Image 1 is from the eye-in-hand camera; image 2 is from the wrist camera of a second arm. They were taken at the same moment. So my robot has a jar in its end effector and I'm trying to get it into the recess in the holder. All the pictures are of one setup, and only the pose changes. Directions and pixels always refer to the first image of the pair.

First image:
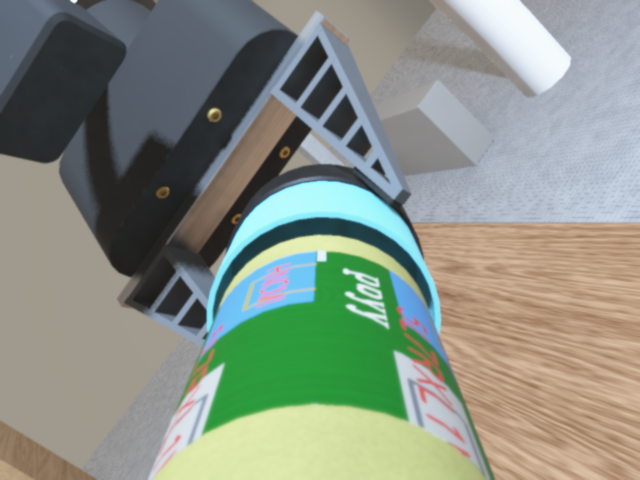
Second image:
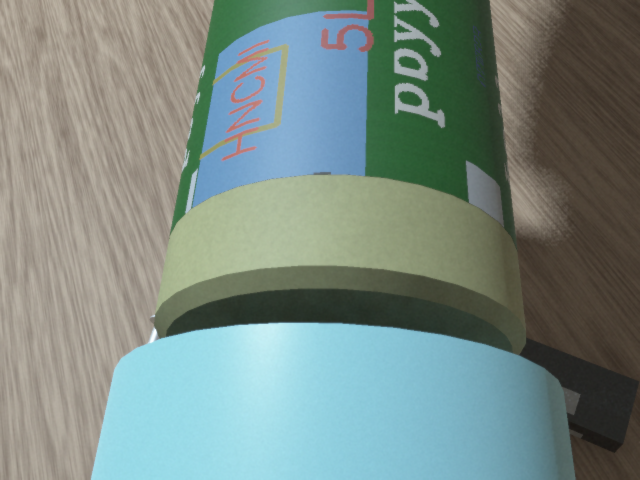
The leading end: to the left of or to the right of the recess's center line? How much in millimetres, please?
0.0 mm
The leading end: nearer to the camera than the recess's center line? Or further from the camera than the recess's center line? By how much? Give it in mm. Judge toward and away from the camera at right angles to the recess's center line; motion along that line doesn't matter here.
0.0 mm
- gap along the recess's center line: 6.6 mm

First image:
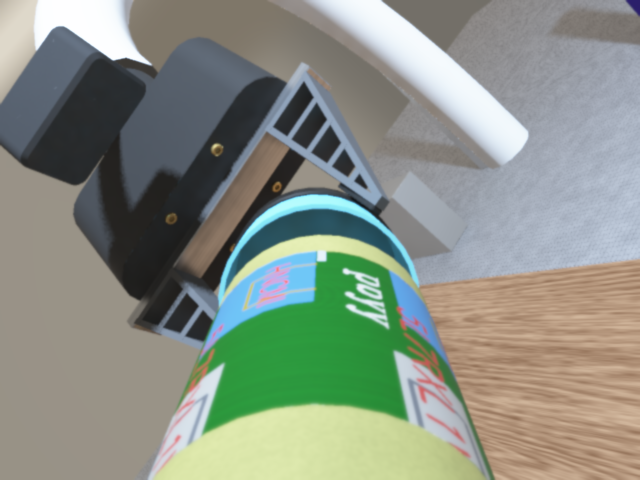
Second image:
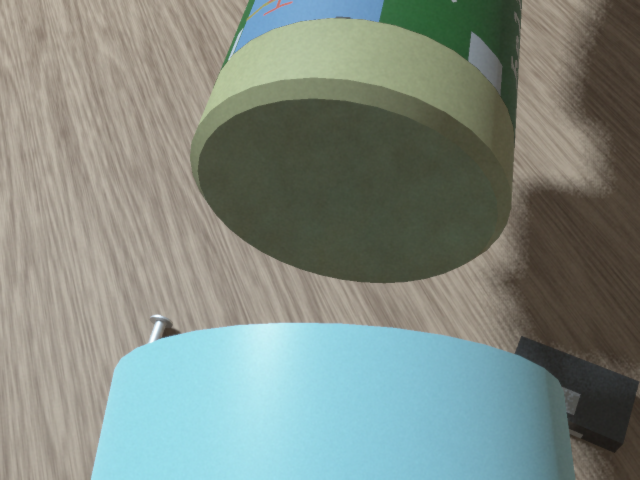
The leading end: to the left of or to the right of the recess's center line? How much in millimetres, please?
left, 0.1 mm
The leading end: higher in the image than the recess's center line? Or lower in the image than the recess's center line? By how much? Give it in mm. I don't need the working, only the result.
higher, 0.1 mm
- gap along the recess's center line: 33.3 mm

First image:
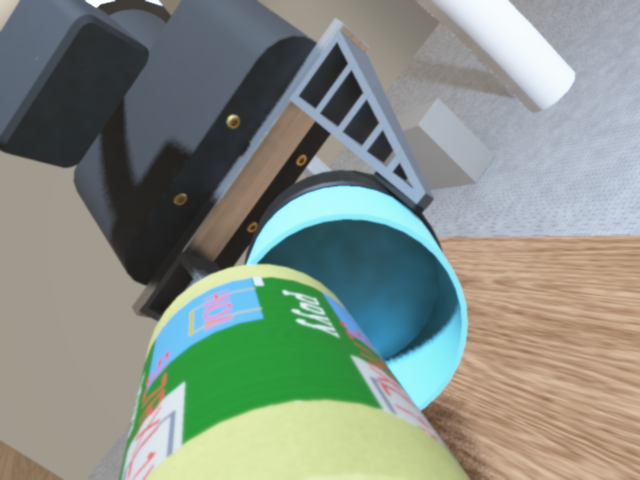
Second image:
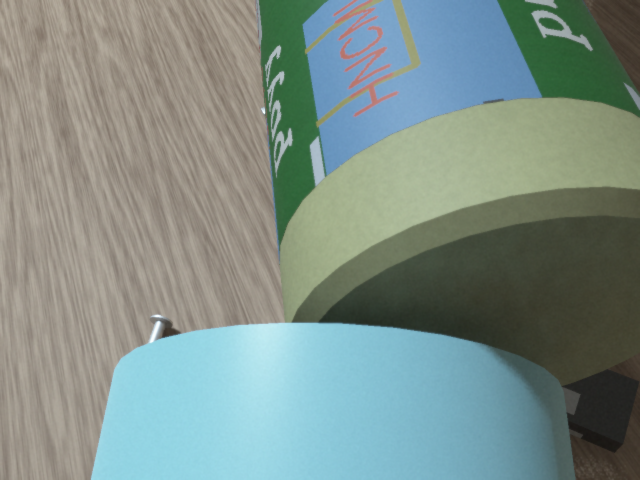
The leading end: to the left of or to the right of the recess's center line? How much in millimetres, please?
left, 23.6 mm
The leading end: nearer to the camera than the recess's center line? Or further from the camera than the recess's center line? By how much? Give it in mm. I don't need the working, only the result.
further, 10.0 mm
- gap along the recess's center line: 5.8 mm
